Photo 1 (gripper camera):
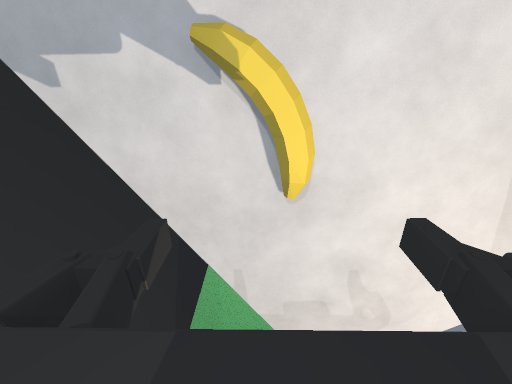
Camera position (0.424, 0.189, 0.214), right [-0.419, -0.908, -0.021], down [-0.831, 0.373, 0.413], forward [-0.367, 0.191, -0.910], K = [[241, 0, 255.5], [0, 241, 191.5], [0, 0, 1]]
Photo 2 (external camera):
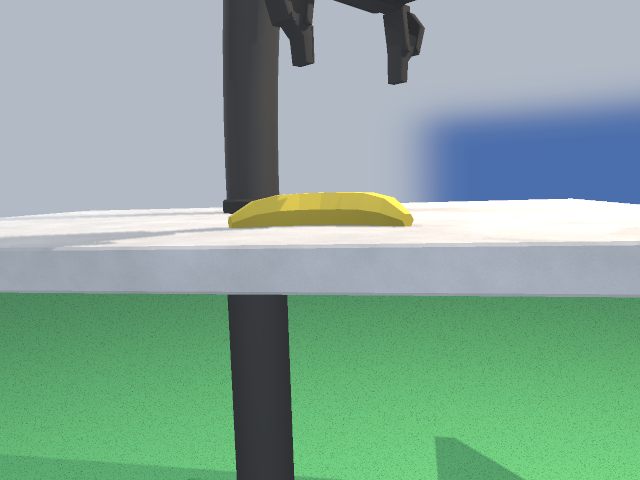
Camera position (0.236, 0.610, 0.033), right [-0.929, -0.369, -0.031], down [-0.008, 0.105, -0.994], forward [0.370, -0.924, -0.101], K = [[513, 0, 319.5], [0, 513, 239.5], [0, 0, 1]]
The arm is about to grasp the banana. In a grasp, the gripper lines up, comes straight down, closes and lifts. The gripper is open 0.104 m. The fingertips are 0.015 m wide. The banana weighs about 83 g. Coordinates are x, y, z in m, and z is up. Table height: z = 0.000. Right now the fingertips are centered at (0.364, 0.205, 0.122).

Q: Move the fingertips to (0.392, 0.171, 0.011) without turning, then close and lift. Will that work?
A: Yes

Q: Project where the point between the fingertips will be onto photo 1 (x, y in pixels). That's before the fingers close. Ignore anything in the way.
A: (299, 111)

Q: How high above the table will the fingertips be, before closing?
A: 0.011 m
